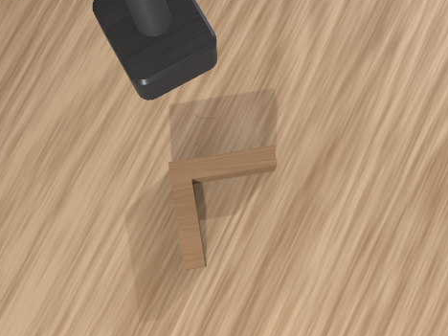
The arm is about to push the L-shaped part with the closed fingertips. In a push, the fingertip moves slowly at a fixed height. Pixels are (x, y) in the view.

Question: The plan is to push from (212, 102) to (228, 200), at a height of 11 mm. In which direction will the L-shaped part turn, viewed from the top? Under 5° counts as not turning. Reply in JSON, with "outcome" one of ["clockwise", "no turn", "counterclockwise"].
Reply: {"outcome": "clockwise"}
